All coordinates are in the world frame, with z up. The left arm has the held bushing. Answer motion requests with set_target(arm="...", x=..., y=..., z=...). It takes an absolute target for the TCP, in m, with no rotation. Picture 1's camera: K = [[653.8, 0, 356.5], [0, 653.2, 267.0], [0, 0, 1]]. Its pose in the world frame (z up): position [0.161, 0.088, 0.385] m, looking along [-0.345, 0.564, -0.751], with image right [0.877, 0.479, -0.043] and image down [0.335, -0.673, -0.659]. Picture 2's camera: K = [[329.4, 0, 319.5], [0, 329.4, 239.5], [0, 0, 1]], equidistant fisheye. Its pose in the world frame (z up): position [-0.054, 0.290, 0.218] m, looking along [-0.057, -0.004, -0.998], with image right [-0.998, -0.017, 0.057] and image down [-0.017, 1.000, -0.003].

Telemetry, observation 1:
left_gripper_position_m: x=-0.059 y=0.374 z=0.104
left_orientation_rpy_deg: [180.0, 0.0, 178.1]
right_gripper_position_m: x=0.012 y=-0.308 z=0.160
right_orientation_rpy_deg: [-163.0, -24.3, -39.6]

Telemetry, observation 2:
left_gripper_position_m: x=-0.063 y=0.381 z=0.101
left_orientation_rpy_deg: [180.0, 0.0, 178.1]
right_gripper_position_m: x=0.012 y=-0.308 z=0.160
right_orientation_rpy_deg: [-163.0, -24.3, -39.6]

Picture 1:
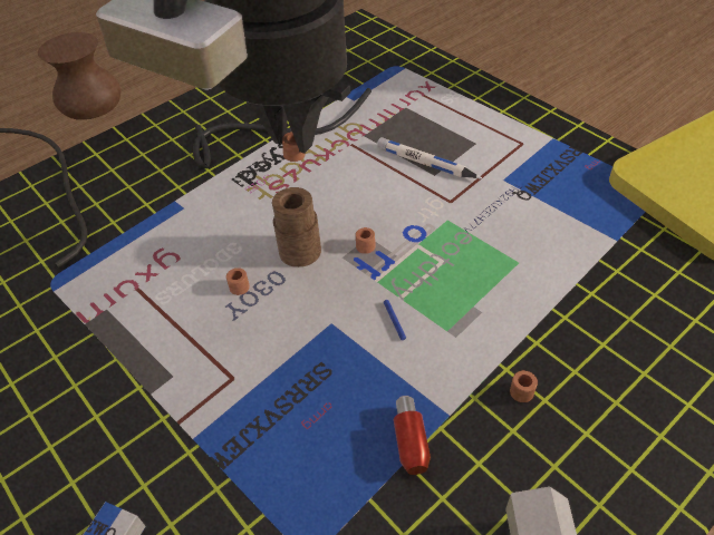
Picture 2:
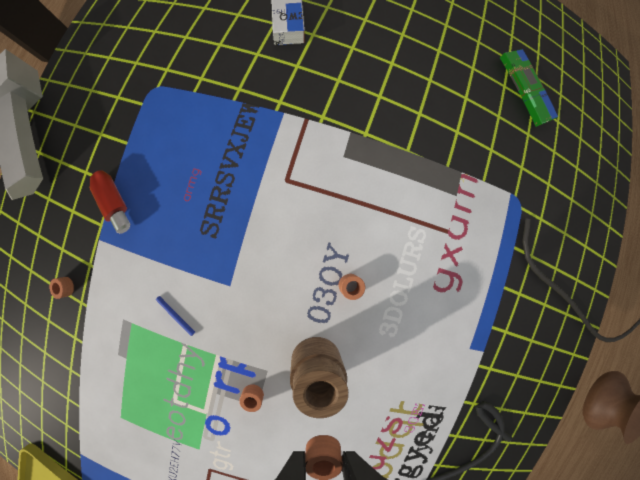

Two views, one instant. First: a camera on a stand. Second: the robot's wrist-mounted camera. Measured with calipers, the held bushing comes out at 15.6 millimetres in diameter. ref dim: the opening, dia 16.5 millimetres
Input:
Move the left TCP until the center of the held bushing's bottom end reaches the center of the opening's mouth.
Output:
set_target(arm="left", x=-0.064, y=0.372, z=0.065)
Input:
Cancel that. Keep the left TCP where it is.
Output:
set_target(arm="left", x=-0.063, y=0.381, z=0.101)
